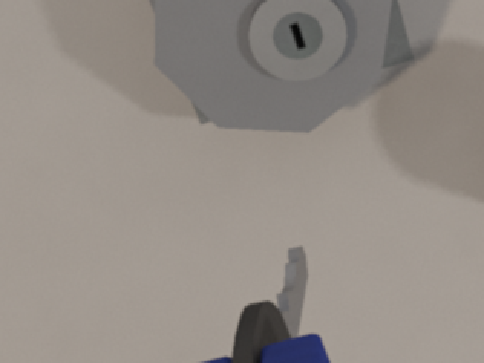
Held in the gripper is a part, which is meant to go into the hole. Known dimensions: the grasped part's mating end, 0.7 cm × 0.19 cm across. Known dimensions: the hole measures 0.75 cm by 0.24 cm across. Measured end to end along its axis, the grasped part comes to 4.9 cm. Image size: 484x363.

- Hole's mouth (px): (297, 36)
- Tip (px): (299, 251)
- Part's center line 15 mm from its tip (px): (289, 299)
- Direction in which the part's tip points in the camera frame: [0.13, -0.48, 0.87]
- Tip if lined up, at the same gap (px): (316, 227)

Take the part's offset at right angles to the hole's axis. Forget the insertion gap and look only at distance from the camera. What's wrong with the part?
Too far from the camera.

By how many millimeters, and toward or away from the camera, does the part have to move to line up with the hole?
4.8 mm toward the camera.

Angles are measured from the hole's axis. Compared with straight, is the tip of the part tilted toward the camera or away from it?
The tip is tilted 3° away from the camera.

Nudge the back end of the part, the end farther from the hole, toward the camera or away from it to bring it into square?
Away from it

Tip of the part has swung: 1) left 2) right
2

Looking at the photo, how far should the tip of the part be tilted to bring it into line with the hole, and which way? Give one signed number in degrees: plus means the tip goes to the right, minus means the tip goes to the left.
-8°

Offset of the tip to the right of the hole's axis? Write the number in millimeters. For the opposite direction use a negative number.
-3.5

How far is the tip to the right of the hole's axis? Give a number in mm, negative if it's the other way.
-3.5
